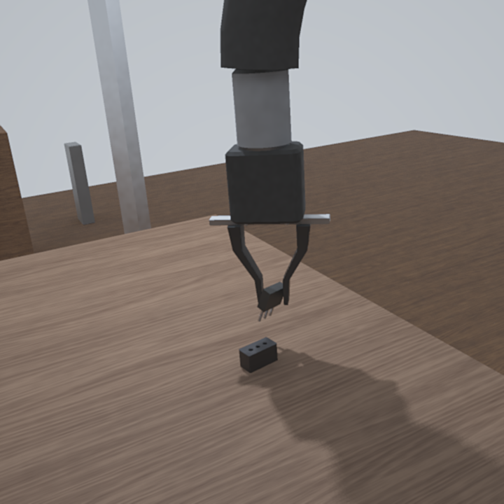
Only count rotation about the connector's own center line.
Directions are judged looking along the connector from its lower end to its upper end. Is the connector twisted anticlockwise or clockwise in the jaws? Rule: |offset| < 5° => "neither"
Anticlockwise

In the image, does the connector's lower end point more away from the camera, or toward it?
Away
